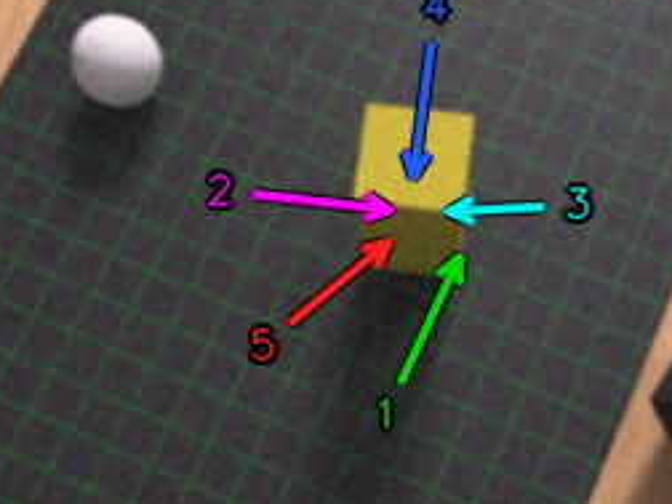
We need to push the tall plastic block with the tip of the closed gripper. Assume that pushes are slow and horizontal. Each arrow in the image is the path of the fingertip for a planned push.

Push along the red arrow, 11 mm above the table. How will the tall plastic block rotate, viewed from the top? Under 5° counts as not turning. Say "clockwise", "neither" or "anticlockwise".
neither
